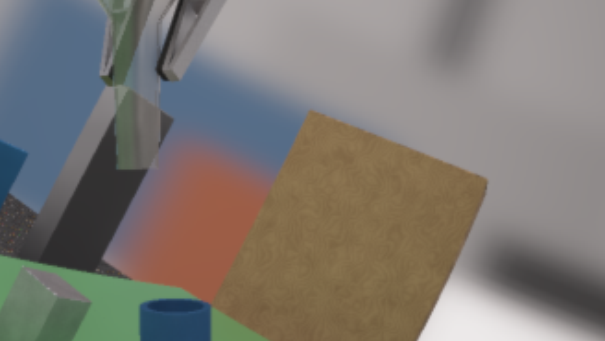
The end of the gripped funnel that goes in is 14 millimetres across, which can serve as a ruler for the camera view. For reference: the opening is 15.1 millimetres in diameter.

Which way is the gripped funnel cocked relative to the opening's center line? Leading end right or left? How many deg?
right, 1 degree
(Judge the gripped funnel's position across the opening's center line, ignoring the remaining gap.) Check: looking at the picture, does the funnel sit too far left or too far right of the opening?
Too far left
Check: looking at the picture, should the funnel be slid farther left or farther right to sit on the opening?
Farther right
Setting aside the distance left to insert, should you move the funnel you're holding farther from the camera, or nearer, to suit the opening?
Nearer
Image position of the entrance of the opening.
(175, 305)
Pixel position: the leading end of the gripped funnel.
(137, 169)
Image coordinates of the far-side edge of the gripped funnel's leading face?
(138, 169)
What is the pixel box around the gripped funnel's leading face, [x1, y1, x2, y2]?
[117, 168, 158, 169]
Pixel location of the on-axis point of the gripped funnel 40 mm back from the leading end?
(136, 24)
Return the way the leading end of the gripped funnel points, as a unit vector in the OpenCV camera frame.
[0.02, 0.99, -0.13]
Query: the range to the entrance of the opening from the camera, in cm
15.7 cm
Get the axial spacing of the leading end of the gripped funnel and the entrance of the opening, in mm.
36.1 mm
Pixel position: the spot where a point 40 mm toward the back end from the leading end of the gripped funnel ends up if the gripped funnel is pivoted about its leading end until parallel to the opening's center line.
(139, 25)
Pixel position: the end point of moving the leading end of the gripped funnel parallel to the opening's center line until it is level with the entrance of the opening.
(138, 299)
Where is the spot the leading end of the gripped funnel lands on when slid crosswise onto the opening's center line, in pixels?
(175, 169)
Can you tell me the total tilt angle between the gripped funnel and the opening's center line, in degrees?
1 degree
